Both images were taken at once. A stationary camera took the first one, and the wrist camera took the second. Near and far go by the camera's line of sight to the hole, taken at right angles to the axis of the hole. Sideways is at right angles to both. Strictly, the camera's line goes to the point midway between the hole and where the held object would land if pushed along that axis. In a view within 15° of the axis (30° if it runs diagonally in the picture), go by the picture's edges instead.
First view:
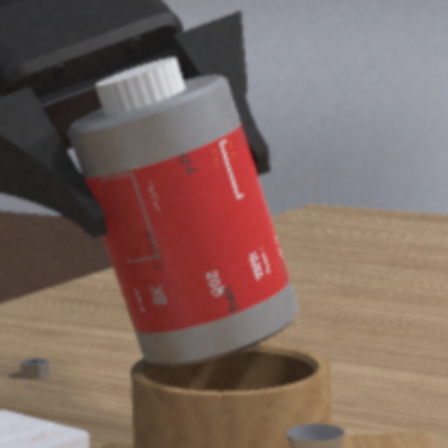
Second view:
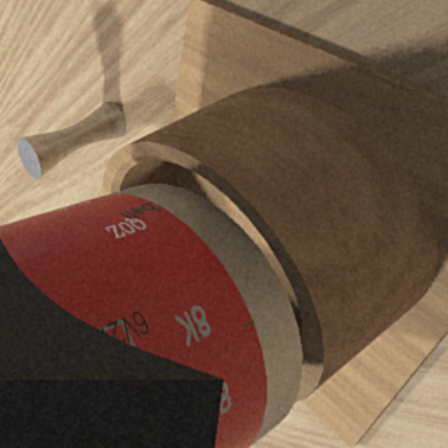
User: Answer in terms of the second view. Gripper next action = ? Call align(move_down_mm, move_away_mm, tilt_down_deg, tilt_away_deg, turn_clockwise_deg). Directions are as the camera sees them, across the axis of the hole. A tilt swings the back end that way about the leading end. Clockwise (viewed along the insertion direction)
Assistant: align(-6.2, 5.0, 5, 15, 0)
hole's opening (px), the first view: (229, 367)
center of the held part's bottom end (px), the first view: (221, 336)
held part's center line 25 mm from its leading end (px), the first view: (202, 278)
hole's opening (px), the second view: (188, 268)
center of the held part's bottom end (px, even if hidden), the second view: (182, 301)
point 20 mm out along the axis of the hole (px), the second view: (135, 301)
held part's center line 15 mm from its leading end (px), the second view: (143, 320)
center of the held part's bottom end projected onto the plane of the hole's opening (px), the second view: (211, 282)
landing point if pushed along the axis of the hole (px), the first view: (222, 362)

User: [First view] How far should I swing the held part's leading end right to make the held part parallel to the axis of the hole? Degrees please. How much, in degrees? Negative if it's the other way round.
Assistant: -16

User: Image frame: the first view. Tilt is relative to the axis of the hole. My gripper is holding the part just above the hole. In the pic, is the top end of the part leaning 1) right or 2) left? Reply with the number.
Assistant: 2
